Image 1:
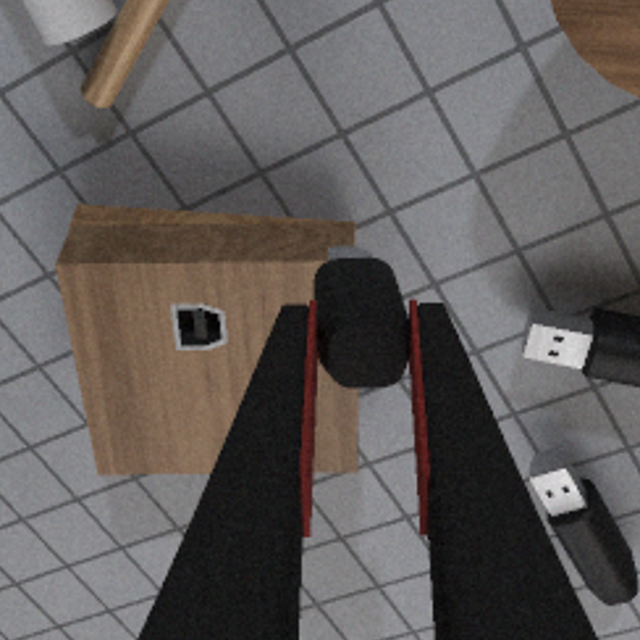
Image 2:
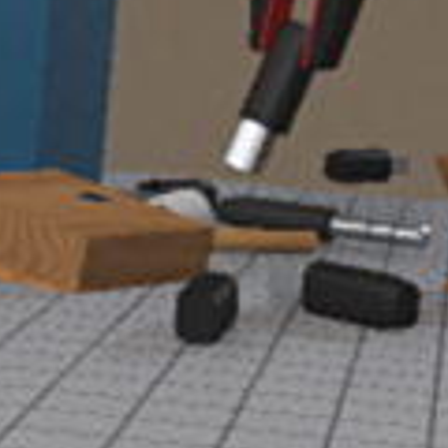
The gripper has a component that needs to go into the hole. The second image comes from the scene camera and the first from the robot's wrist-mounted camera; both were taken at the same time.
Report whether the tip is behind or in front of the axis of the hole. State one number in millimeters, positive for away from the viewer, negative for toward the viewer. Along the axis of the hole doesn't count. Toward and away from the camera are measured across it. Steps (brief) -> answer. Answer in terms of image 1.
Image 1: tip at [350, 269], hole at [199, 327]
Image 2: tip at [243, 170], hole at [93, 197]
Let g be the gap along the axis, d the offset away from image 1's camera, and s the offset to the right in image 1
s ≈ 25.3 mm
In image 1 it looks -14.2 mm out along the axis: 0.59 g + 0.8 d - 0.08 s = -14.2
In image 2 it looks 14.1 mm out along the axis: 0.98 g - 0.14 d - 0.14 s = 14.1
Solving: g = 14.3 mm, d = -25.8 mm
So: -25.8
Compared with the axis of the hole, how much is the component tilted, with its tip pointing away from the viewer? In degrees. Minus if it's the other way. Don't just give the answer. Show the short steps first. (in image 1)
Tip at [350, 269]
30 mm back along its center line: [362, 330]
If it were straight, that would be at [349, 381]
The difference has a component of 47.3 px toward the viewer
At about 5.64 px/mm, that's 47.3 / 5.64 = 8.4 mm
Its back end leans asin(8.4 / 30) = 16° that way, so its tip points away from the viewer
So: 16
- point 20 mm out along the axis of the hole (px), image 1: [186, 394]
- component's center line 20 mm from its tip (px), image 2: [274, 98]
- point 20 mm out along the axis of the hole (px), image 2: [109, 121]
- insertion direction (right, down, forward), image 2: [-0.20, 0.98, 0.04]
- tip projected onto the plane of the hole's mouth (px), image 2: [232, 225]
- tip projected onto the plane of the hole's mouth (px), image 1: [350, 225]
